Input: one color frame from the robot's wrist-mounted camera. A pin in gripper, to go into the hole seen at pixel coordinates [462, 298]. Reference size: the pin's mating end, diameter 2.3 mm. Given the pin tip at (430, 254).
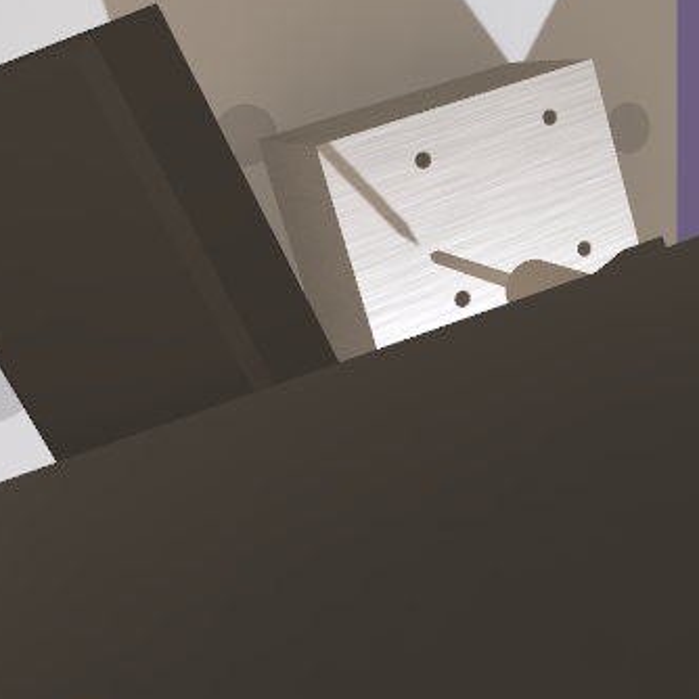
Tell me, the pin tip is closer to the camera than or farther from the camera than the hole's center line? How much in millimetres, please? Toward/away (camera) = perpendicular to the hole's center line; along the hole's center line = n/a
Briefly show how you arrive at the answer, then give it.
Tip at (430, 254), hole at (462, 298)
Gap along the axis ≈ 1.9 mm
Pushed straight in, it lands at (426, 253)
Its miss has a component of 48.6 px closer to the camera
Scale that way ≈ 5.18 px/mm
Offset = 48.6 / 5.18 = 9.4 mm
Answer: 9.4 mm closer
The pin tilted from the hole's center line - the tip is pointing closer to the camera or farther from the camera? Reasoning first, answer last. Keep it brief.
Tip at (430, 254)
30 mm back along its center line: (500, 278)
If it were straight, that would be at (507, 275)
The difference has a component of 5.4 px closer to the camera
At about 5.8 px/mm, that's 5.4 / 5.8 = 0.9 mm
Its rear end leans asin(0.9 / 30) = 2° that way, so its tip points farther from the camera
Answer: Farther
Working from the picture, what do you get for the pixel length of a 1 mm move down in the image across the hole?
5.7
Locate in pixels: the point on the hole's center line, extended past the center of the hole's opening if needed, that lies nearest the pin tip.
(467, 300)
